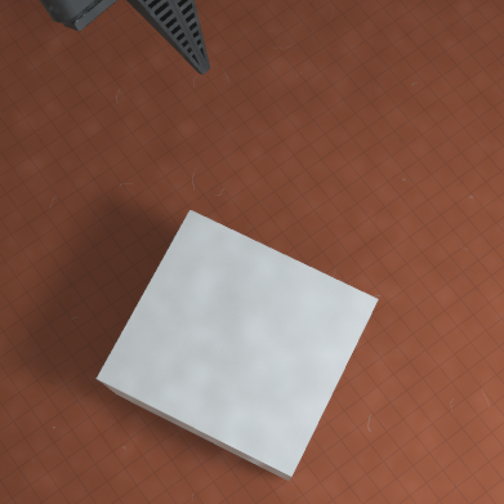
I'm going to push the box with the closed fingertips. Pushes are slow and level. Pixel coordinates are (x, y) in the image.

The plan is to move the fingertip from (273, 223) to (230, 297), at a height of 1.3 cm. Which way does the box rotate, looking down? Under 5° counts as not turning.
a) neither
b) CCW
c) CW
b
